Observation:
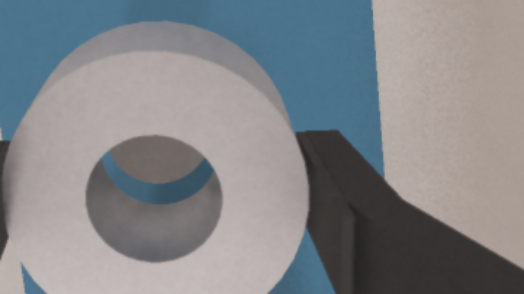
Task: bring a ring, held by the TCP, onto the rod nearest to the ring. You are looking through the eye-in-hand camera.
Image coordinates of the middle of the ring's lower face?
(159,149)

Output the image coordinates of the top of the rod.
(158,132)

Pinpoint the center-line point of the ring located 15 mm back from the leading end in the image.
(155,184)

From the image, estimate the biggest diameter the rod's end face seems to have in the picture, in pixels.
106

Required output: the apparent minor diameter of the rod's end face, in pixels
101

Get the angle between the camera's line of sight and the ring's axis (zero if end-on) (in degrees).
20.6

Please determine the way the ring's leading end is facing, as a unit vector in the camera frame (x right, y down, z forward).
[0.04, -0.23, 0.97]

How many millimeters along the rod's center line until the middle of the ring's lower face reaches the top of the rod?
10.6 mm

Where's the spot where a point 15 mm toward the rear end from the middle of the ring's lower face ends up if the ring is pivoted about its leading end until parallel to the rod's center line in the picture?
(160,178)

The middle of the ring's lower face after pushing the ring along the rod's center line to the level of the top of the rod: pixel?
(158,132)

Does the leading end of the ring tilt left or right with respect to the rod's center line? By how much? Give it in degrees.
3.2° right

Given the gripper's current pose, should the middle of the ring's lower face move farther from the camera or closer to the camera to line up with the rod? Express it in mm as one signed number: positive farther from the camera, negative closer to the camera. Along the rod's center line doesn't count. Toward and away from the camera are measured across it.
0.0

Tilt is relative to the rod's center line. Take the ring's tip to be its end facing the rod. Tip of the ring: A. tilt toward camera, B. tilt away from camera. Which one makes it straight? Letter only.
B

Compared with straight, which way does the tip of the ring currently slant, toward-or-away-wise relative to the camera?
Toward the camera

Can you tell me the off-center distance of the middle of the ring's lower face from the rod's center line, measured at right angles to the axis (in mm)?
0.1
